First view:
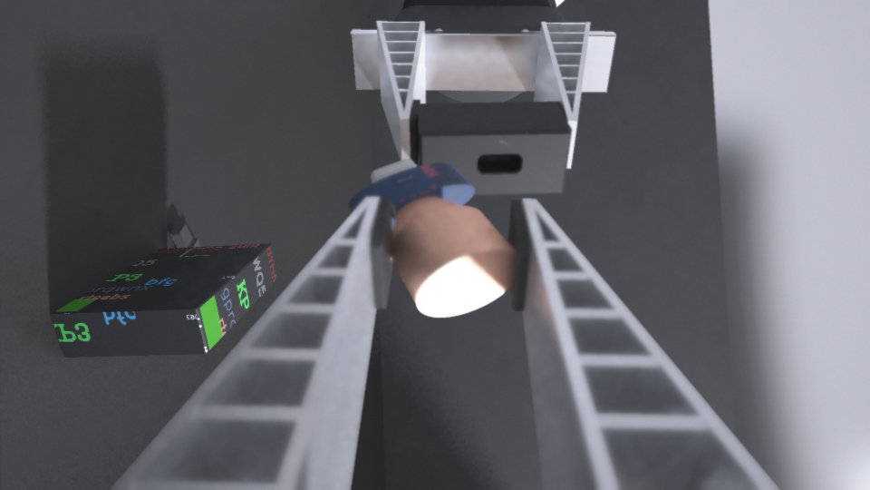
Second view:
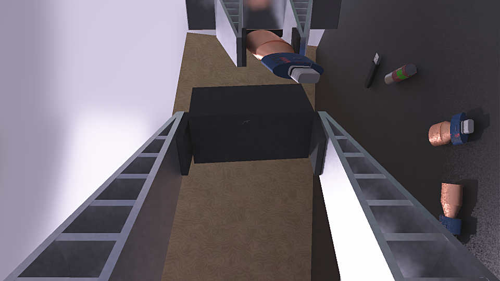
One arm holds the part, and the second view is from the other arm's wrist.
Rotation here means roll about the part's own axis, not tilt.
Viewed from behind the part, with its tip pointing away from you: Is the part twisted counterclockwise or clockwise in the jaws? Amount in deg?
Counterclockwise, 11.4 deg

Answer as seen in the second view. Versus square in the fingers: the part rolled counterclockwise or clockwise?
Clockwise

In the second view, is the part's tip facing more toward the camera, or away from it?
Toward

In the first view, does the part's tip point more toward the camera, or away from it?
Away
